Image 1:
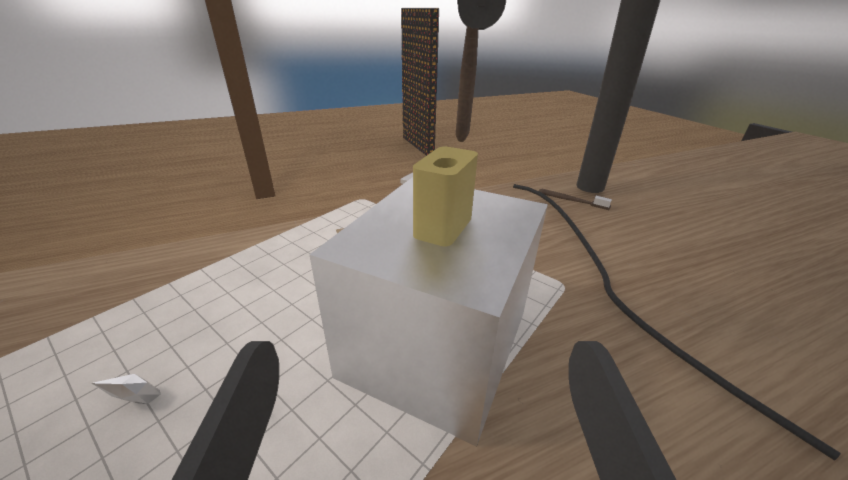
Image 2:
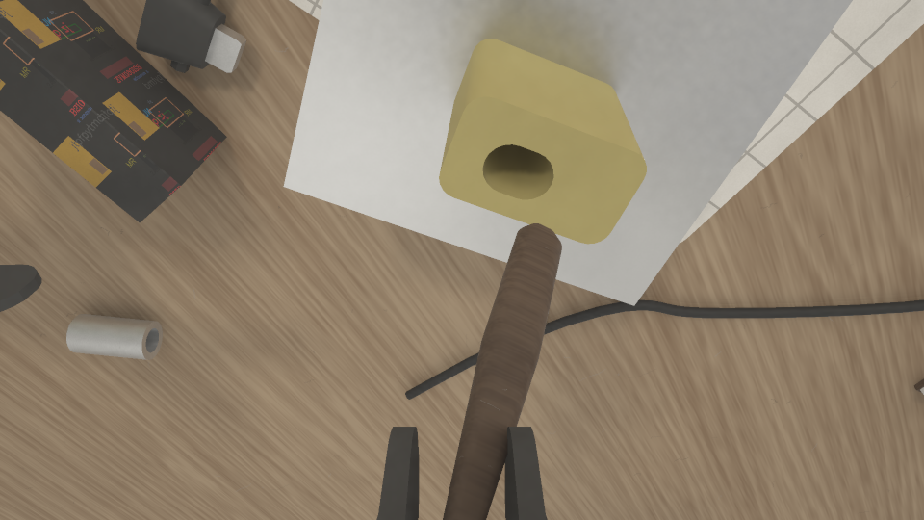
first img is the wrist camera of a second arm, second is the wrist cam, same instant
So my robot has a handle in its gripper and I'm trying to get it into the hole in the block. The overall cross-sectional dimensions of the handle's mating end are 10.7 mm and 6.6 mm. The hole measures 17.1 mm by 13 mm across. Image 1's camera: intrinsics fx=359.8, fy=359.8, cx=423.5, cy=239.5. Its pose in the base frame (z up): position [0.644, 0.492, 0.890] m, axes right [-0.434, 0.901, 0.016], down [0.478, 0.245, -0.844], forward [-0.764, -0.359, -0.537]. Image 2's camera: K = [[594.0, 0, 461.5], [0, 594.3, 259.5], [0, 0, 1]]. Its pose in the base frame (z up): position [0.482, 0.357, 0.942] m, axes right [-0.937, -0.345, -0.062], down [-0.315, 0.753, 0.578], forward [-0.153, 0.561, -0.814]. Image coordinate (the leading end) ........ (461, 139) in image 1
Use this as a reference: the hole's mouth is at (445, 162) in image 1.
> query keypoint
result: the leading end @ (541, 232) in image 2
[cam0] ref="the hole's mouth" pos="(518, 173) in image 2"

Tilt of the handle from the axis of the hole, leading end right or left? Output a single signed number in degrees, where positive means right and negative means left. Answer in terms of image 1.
-1
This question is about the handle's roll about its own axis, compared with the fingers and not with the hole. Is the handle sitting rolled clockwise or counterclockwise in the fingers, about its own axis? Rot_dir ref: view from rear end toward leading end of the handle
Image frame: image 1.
clockwise
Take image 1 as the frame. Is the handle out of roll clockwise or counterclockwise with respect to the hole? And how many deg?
clockwise, 1 degree
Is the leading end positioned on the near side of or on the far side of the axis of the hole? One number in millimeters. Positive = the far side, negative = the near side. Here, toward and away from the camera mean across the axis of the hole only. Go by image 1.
6
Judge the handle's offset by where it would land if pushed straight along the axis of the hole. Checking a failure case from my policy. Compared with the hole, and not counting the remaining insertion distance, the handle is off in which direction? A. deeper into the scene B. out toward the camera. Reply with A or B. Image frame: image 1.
A
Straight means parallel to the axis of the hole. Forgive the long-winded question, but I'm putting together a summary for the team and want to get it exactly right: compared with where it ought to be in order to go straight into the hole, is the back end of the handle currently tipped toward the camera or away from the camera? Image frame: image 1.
Toward
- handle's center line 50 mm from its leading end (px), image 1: (470, 45)
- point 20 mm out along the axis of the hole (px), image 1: (447, 128)
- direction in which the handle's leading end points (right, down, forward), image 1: [-0.02, 0.73, 0.69]
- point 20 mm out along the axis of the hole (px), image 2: (519, 216)
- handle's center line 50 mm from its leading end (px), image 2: (496, 398)
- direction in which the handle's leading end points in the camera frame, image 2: [0.25, -0.58, 0.78]
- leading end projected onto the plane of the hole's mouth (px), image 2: (539, 205)
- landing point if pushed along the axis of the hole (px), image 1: (460, 160)
